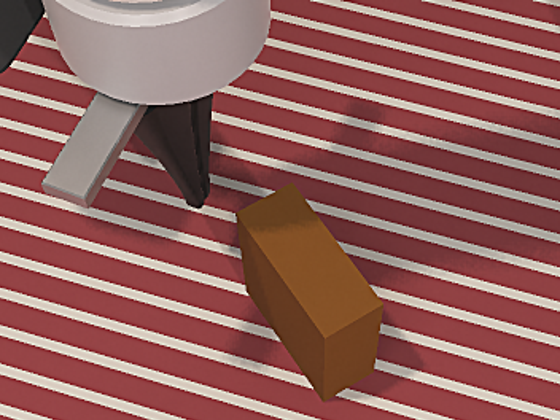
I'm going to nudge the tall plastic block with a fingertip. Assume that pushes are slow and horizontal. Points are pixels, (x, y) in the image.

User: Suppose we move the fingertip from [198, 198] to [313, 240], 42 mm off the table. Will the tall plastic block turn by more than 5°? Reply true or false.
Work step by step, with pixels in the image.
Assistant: In the image, it goes mostly right.
The center of mass is at [308, 297]. Projected to the push's height, it's at [308, 285].
The push's line passes above the center of mass.
Pushing right, above the center of mass, turns it clockwise.
Answer: true
